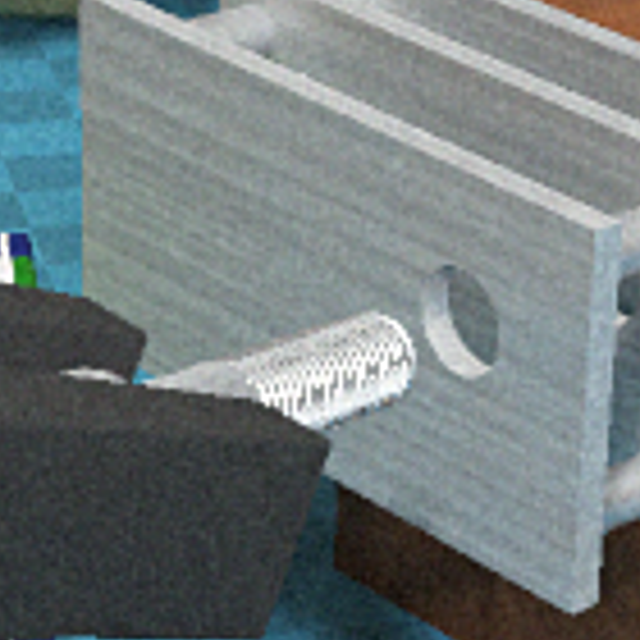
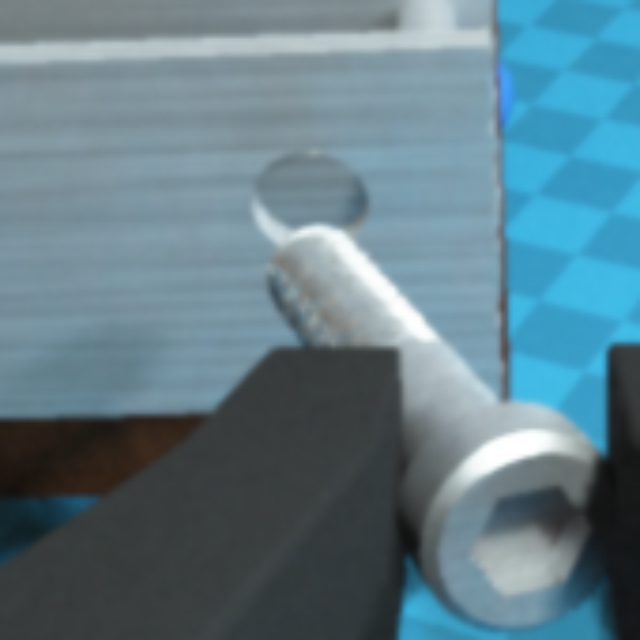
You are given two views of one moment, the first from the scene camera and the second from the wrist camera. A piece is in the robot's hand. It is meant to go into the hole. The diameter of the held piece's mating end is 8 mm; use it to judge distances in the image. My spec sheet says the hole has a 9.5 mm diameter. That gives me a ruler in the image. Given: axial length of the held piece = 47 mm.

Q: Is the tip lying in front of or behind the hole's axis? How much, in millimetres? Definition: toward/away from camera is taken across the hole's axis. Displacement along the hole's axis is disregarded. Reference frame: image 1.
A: 1 mm in front
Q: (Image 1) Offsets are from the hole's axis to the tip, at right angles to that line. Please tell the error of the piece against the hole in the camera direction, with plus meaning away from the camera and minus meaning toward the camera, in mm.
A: -1 mm
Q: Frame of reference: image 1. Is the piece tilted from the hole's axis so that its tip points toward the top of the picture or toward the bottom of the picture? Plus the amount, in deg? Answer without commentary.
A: 0.0 degrees
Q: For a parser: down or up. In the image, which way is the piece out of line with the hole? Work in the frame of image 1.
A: down
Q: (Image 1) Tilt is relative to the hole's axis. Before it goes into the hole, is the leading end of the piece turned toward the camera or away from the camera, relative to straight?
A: away
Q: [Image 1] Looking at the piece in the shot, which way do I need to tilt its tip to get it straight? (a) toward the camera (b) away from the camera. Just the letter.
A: a
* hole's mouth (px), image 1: [459, 321]
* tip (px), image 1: [374, 359]
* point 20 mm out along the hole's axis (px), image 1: [271, 386]
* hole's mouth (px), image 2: [310, 203]
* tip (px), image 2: [315, 274]
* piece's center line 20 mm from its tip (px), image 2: [390, 366]
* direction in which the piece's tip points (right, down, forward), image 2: [-0.33, -0.41, 0.85]
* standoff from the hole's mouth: 10 mm
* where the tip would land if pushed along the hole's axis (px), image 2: [324, 204]
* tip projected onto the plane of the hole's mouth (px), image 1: [469, 326]
